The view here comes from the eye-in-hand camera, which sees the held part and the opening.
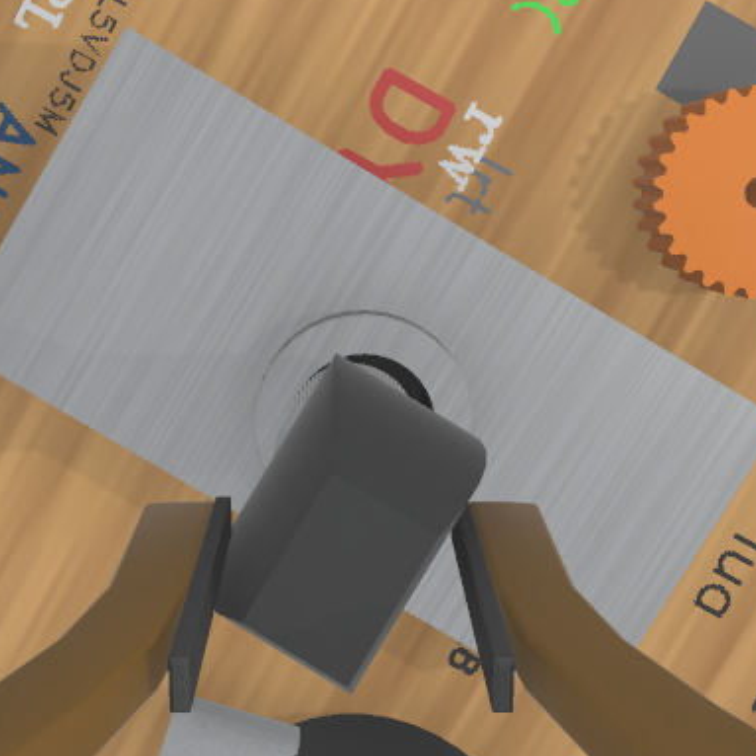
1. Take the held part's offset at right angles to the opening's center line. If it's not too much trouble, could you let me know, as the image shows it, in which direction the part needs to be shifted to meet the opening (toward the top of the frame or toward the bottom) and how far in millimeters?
Toward the bottom of the frame, 1.8 mm

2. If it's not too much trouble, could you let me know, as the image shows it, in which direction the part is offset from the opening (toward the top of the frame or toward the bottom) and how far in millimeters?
Toward the top of the frame, 1.8 mm

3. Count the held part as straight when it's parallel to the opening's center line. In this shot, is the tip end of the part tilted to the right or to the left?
It's tilted to the right.

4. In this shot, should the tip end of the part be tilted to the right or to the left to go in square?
It should be tilted to the left.

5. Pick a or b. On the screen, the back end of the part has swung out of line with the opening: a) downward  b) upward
b

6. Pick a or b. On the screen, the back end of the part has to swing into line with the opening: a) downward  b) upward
a

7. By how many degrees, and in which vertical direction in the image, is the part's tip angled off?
4° down

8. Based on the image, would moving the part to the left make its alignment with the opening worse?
Yes

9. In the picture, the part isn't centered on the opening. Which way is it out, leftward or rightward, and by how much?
Leftward, 2.1 mm
